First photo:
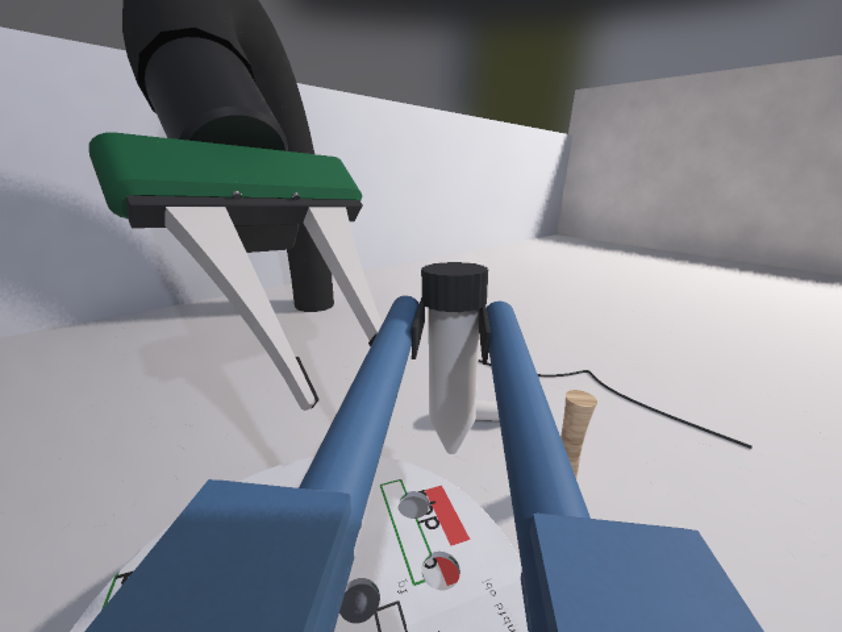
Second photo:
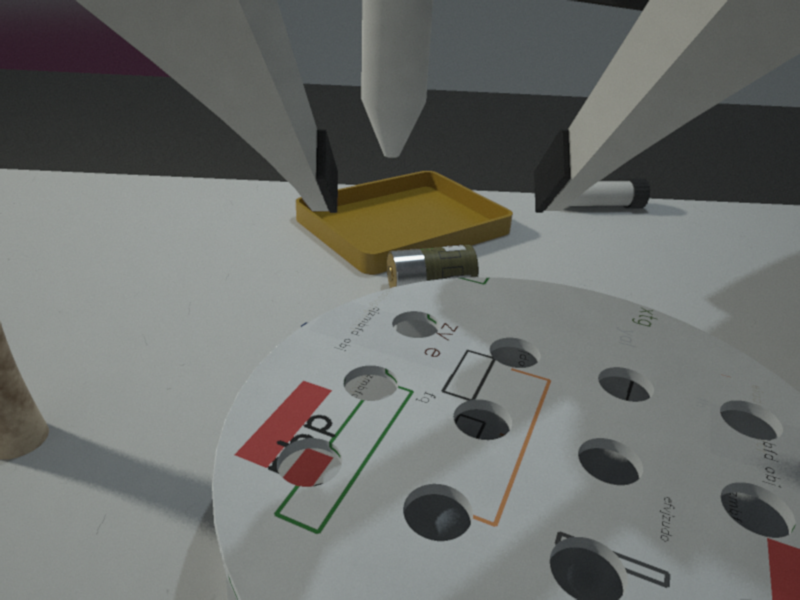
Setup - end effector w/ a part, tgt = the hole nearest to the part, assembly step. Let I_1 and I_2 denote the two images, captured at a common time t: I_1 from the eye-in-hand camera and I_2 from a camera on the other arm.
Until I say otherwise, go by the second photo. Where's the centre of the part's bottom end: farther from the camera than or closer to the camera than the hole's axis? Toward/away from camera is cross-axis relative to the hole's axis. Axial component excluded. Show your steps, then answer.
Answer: The second photo: tip at x=391, y=154, hole at x=370, y=382
The first photo: tip at x=451, y=450, hole at x=440, y=569
Let g be the gap along the axis, d the offset away from the second photo's camera, and s the offset to the right in the second photo
s ≈ 4.7 mm
In the second photo it looks 70.4 mm out along the axis: 0.77 g + 0.64 d - 0.01 s = 70.4
In the first photo it looks 43.0 mm out along the axis: 0.56 g - 0.51 d - 0.66 s = 43.0
Solving: g = 87.1 mm, d = 5.3 mm
So: farther
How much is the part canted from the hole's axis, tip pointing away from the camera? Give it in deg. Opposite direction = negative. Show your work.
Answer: If it were straight, the part would be seen about 71° from end-on
It's seen about 68° from end-on
Its top leans 71 - 68 = 3° closer to the camera, so its tip points farther from the camera
So: 3
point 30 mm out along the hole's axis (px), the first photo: x=443, y=530
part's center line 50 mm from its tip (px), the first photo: x=453, y=344
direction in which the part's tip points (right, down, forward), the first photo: [0.02, 0.94, 0.35]
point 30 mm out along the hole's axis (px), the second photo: x=372, y=316
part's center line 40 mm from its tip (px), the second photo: x=397, y=15
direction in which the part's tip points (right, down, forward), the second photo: [-0.05, 0.82, 0.58]
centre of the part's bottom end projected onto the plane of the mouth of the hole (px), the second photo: x=383, y=374
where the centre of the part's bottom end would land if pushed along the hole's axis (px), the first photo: x=441, y=582
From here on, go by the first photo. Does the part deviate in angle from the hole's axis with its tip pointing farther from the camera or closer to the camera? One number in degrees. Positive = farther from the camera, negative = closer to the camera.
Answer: -2
